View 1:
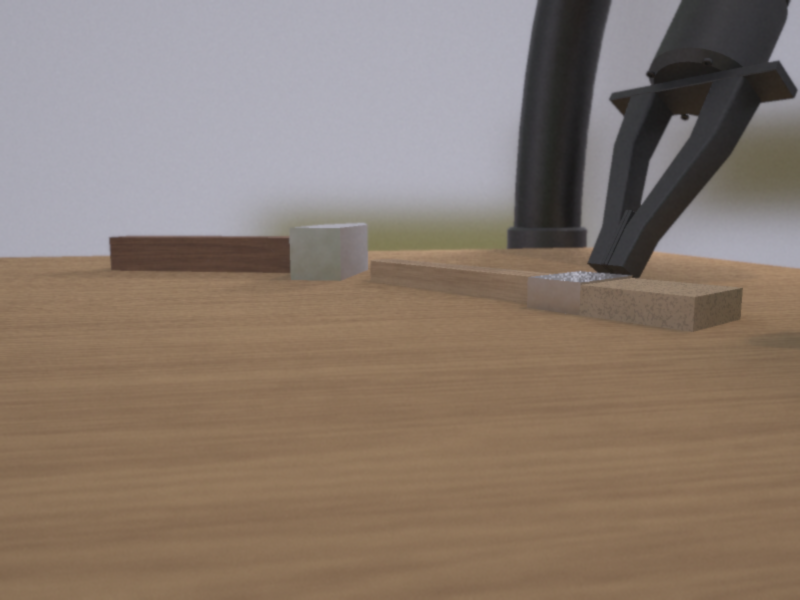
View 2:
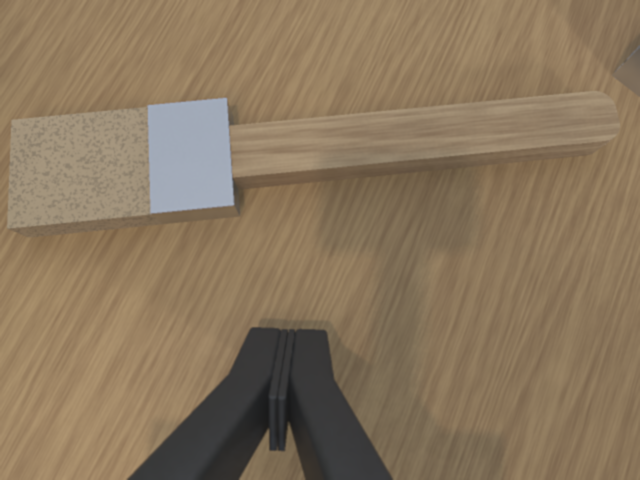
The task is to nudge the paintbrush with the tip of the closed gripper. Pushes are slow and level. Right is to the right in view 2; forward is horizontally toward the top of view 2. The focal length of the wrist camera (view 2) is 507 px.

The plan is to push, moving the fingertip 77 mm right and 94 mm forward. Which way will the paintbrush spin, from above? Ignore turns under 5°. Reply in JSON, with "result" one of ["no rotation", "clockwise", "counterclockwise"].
{"result": "counterclockwise"}
